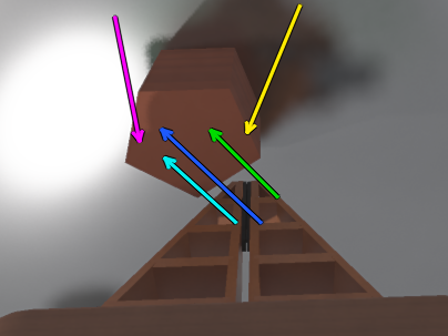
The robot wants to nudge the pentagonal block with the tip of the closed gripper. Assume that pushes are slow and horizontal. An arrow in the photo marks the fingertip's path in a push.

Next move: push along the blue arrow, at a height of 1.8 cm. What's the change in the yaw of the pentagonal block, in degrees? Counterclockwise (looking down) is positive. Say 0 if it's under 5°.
-46
